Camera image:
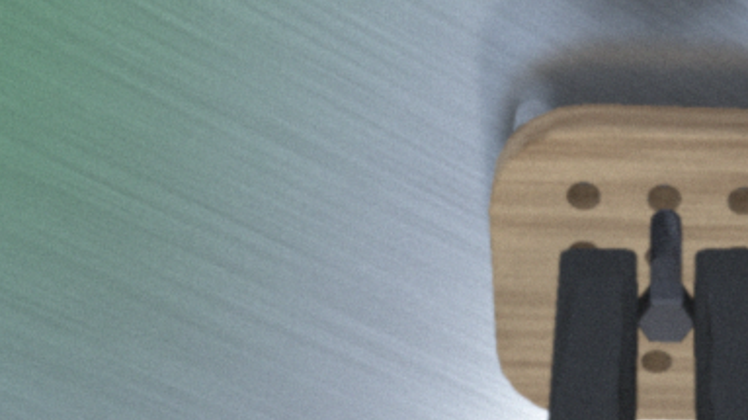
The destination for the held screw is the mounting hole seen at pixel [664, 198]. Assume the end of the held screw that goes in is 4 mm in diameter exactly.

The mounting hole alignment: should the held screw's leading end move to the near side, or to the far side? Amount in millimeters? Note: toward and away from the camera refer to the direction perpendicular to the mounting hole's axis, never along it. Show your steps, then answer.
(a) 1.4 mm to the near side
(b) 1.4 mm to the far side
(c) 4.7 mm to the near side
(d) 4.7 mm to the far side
Tip at (665, 221), mounting hole at (664, 198)
Gap along the axis ≈ 11.4 mm
Pushed straight in, it lands at (665, 168)
Its miss has a component of 30.1 px to the near side
Scale that way ≈ 6.39 px/mm
Offset = 30.1 / 6.39 = 4.7 mm
=> d
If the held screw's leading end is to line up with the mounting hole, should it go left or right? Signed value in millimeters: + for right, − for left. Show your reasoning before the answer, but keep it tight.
Tip at (665, 221), mounting hole at (664, 198)
Gap along the axis ≈ 11.4 mm
Pushed straight in, it lands at (665, 168)
Its miss has a component of 1.8 px right
Scale that way ≈ 7.72 px/mm
Offset = 1.8 / 7.72 = 0.2 mm
=> -0.2
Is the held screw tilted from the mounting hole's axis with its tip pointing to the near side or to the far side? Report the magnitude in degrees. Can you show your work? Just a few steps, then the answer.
Tip at (665, 221)
10 mm back along its center line: (665, 271)
If it were straight, that would be at (665, 271)
The difference has a component of 0.0 px to the far side
At about 6.73 px/mm, that's 0.0 / 6.73 = 0.0 mm
Its back end leans asin(0.0 / 10) = 0° that way
=> 0°
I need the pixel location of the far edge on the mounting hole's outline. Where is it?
(664, 212)
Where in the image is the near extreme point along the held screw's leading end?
(665, 207)
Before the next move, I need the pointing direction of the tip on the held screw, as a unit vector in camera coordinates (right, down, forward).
[0.00, -0.65, 0.76]
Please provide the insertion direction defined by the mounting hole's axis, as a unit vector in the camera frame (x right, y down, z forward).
[0.00, -0.65, 0.76]
